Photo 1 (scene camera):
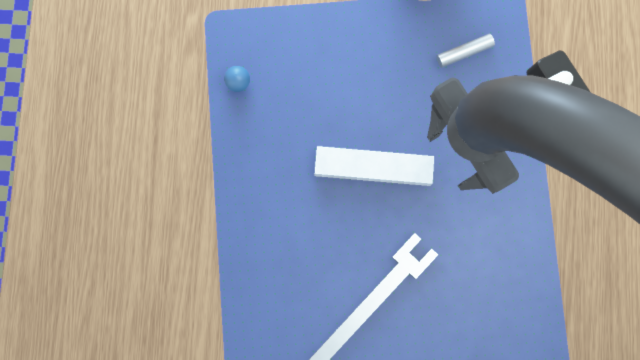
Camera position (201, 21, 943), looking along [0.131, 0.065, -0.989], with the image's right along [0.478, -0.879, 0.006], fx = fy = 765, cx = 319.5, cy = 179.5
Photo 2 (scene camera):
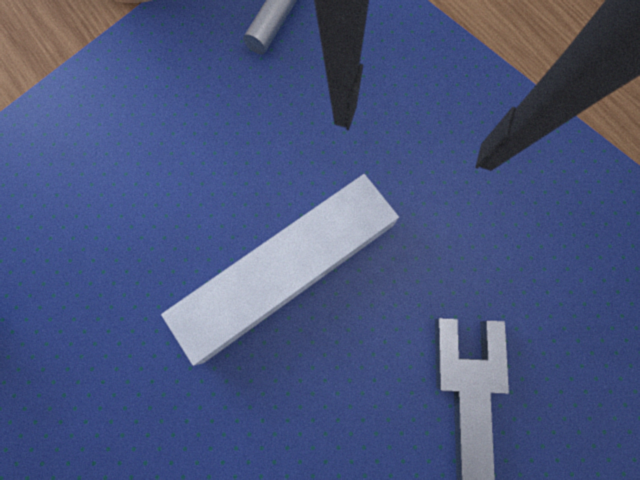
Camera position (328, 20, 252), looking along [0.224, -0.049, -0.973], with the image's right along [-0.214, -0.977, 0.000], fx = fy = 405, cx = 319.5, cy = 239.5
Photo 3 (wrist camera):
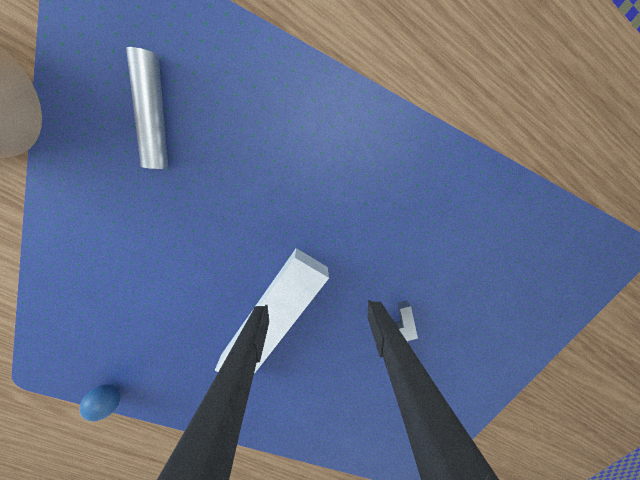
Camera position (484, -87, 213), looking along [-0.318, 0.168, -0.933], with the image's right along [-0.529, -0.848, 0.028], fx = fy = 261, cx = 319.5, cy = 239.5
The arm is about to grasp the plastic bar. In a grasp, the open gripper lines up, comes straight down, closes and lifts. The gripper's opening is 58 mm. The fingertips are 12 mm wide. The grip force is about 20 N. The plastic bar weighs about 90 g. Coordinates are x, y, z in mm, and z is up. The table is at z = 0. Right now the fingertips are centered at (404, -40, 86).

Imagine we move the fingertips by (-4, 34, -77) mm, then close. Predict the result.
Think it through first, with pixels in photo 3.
Open fingertips: (253, 279) and (319, 276)
Their height above the table: 8 mm
Way in: a finger hits the plastic bar at (321, 287).
Answer: A finger hits the plastic bar on the way in.

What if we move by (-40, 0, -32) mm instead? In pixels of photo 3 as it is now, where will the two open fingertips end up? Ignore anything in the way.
(307, 324) and (384, 321)

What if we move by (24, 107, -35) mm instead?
(140, 326) and (218, 323)

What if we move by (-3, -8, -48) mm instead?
(289, 271) and (366, 268)

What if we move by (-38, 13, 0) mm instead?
(287, 363) and (377, 359)
